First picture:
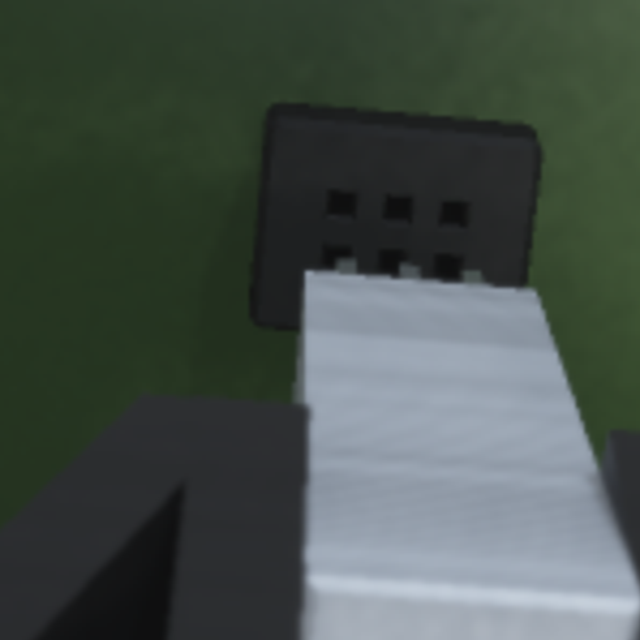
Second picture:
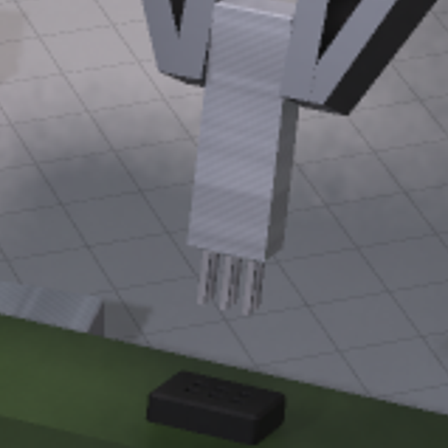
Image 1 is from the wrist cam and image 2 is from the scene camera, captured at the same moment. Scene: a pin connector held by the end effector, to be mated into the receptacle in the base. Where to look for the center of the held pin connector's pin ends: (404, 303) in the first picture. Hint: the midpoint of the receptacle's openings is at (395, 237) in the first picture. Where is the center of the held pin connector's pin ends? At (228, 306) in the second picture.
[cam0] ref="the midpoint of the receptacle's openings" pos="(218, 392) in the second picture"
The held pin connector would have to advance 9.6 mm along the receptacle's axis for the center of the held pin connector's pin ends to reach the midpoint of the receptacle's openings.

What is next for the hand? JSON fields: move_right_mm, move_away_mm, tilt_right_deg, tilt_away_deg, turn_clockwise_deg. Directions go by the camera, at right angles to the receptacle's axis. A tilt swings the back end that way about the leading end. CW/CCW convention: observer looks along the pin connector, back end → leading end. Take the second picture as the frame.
{"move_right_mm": 0.0, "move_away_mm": 0.0, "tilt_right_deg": 0, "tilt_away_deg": 0, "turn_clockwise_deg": 0}
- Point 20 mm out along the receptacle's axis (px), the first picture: (418, 393)
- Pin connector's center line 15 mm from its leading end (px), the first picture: (424, 440)
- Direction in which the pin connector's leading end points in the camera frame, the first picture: [-0.04, -0.29, 0.96]
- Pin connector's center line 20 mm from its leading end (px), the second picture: (249, 124)
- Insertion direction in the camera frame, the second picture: [-0.09, 0.98, 0.18]
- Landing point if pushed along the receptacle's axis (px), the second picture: (218, 392)
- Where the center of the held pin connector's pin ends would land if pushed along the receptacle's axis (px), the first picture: (394, 237)
